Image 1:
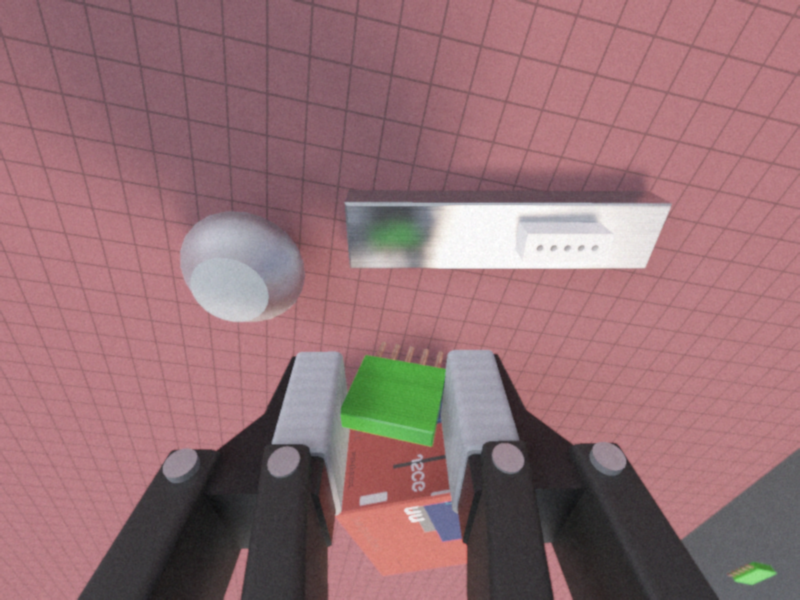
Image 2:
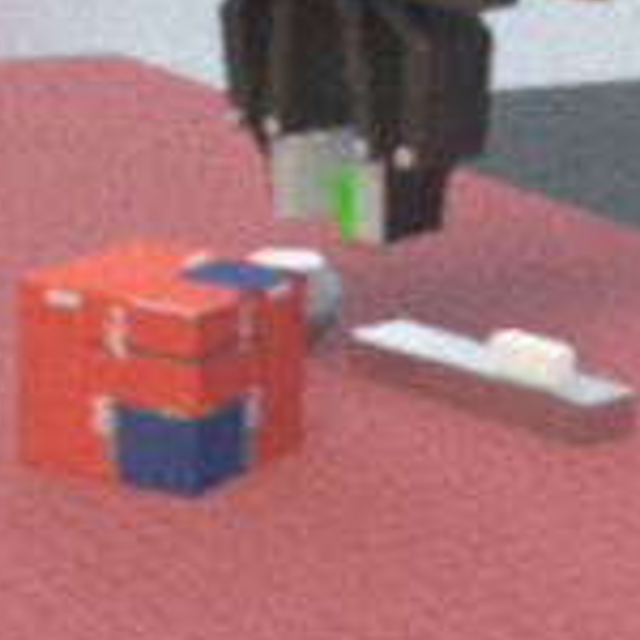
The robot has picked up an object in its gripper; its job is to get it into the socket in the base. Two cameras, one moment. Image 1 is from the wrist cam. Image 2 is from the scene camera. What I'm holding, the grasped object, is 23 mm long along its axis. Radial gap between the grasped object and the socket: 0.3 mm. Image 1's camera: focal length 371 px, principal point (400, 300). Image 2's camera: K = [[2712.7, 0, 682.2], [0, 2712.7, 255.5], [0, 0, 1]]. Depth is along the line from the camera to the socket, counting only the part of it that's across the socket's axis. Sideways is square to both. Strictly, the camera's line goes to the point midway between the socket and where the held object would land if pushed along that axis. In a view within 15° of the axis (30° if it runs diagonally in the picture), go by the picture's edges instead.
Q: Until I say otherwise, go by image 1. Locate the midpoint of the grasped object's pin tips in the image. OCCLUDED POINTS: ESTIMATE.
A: (411, 348)

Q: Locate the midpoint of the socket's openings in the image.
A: (567, 248)

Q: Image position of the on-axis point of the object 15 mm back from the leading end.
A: (395, 396)

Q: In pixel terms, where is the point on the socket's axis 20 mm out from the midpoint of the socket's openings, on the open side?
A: (606, 290)

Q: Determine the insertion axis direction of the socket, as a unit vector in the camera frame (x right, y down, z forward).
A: [-0.02, -0.55, 0.83]

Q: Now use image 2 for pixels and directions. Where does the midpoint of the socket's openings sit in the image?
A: (532, 343)

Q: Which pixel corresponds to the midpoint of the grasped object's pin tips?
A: (374, 260)

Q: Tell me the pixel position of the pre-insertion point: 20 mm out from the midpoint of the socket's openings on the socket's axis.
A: (535, 266)

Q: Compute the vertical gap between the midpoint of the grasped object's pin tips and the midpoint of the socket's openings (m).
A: 0.0166

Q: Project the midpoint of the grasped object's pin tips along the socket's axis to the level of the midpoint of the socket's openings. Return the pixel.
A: (372, 322)

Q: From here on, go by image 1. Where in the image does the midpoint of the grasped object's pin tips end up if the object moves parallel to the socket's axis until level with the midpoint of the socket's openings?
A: (409, 308)

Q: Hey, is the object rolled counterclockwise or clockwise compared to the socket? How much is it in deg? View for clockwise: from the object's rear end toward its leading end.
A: 1° counterclockwise

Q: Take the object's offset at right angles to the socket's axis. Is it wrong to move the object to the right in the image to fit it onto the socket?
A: No

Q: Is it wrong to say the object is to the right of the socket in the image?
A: Yes

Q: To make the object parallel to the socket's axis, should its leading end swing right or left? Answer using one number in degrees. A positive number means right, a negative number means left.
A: -15
